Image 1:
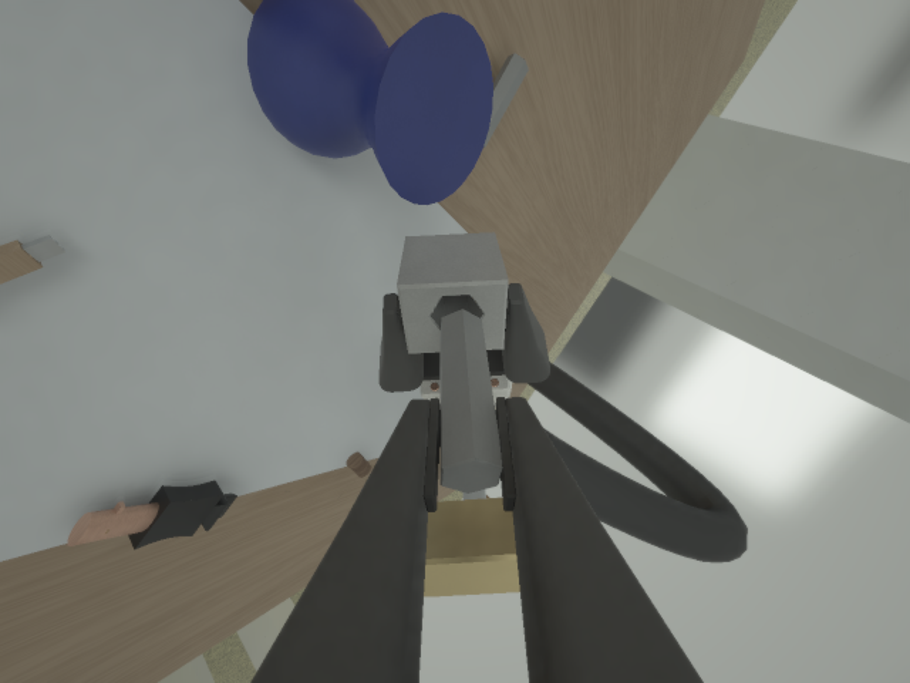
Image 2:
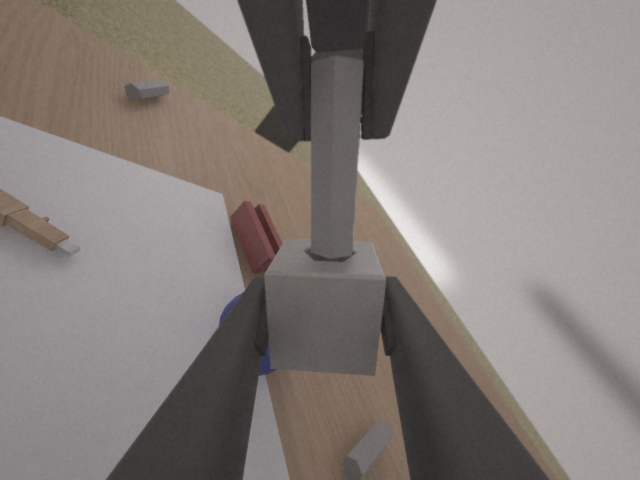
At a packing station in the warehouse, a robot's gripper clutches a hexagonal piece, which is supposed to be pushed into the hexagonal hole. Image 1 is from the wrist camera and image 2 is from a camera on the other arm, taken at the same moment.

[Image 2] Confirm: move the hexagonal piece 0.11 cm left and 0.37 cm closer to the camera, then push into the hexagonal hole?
No. That move goes the wrong way. Twist the hexagonal piece 23.9° clockwise, as seen from its back end. Shift the hexagonal piece 0.11 cm left and 0.37 cm farther from the camera. Then push it straight in.
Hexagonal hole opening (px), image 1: [457, 315]
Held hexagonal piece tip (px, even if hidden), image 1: [460, 326]
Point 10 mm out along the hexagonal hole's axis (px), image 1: [458, 333]
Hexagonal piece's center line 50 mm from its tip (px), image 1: [468, 445]
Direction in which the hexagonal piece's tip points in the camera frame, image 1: [-0.04, -0.64, 0.77]
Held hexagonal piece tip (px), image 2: [332, 250]
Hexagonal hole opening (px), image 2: [329, 251]
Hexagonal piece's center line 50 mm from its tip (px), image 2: [337, 99]
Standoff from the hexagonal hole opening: 0.19 cm
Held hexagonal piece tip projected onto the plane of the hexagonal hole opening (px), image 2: [332, 255]
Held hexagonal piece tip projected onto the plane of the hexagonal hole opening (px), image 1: [460, 323]
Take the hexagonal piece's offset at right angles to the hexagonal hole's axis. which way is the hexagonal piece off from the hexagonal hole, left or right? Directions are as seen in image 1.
right
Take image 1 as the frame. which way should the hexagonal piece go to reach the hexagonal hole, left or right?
left
